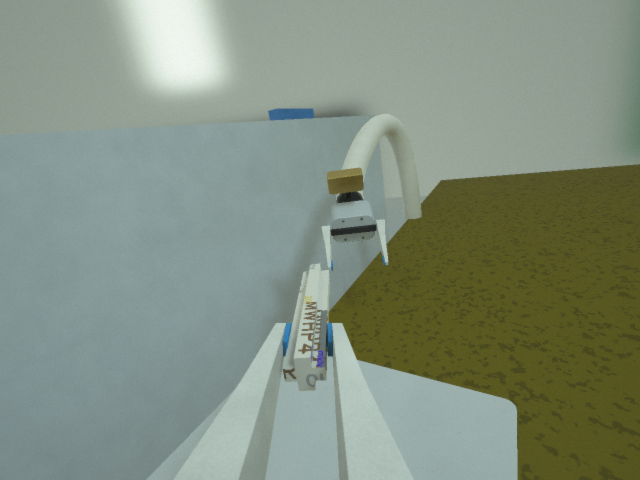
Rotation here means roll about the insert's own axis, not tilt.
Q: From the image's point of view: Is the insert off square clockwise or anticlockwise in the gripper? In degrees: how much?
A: 6° anticlockwise
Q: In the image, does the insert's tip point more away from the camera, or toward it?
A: Away
